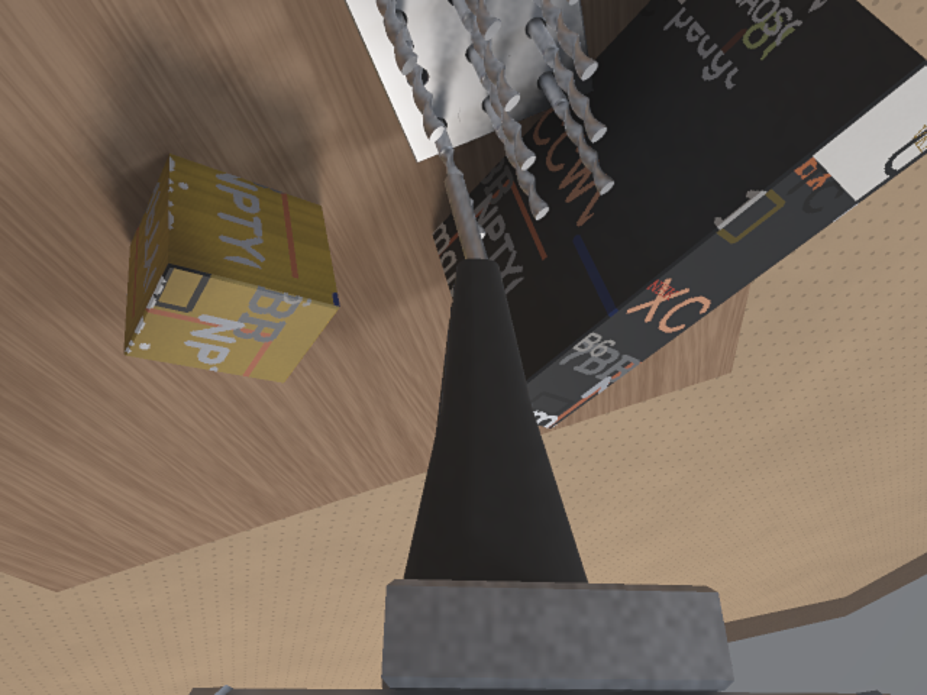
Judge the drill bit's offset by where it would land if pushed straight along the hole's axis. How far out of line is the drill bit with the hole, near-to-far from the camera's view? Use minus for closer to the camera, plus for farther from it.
-4.1 mm
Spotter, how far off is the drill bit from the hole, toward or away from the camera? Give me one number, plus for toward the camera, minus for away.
+4.1 mm
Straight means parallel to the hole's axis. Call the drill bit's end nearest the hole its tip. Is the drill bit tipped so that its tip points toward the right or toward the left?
Its tip points toward the right.
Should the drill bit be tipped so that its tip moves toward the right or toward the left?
Its tip should move toward the left.
